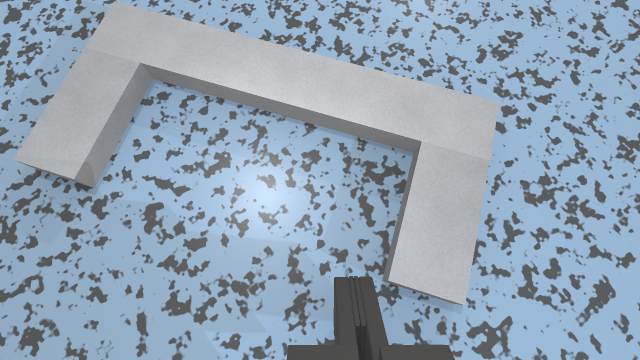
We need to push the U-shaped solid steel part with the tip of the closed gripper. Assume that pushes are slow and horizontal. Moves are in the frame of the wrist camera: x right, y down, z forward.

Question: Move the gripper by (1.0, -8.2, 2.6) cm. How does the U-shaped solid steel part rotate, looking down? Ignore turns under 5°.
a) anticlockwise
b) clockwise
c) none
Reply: a

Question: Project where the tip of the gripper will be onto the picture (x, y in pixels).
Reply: (371, 69)

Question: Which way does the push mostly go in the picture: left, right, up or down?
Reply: up

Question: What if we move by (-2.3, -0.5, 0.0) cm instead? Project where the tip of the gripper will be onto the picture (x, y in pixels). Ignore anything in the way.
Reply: (278, 285)

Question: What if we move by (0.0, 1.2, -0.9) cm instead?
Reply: (355, 351)
